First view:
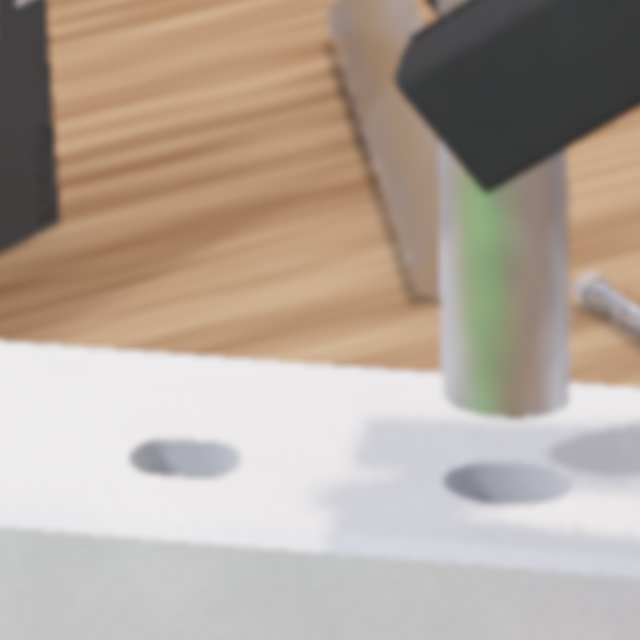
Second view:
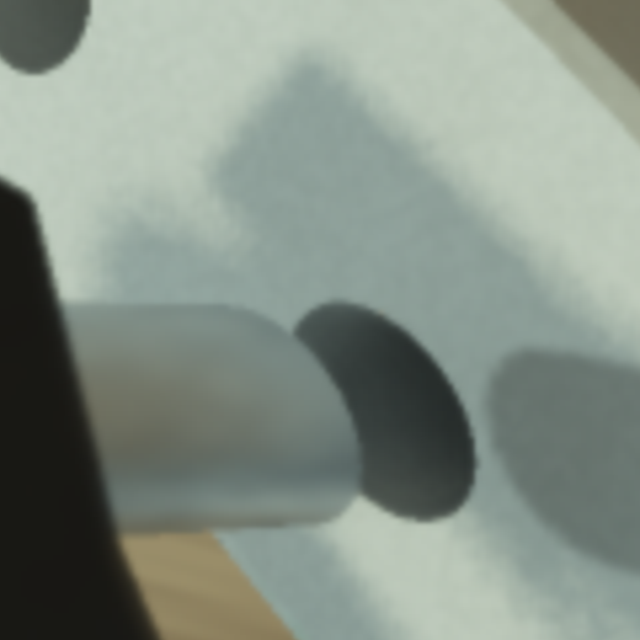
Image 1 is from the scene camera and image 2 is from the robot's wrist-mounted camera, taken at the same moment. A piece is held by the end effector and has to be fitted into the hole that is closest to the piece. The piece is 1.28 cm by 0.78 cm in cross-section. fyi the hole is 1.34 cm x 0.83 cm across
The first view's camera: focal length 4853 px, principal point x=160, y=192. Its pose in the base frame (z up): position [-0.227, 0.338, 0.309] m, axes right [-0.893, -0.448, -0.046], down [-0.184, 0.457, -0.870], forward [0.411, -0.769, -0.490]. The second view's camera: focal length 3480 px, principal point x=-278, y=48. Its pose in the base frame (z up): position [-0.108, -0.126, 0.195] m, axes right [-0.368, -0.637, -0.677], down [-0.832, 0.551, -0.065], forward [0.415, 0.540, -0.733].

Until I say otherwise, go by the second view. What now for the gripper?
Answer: It's lined up and straight, so slide it straight in.
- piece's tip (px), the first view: x=506, y=398
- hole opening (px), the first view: x=507, y=483
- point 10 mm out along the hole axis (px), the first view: x=506, y=399
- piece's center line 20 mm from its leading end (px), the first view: x=504, y=225
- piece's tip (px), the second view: x=268, y=413
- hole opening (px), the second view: x=379, y=410
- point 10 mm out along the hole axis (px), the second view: x=269, y=412
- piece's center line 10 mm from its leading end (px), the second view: x=147, y=416
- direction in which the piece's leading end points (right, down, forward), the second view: [0.68, 0.07, 0.73]
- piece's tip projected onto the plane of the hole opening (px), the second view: x=380, y=411
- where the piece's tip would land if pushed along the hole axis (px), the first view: x=507, y=483
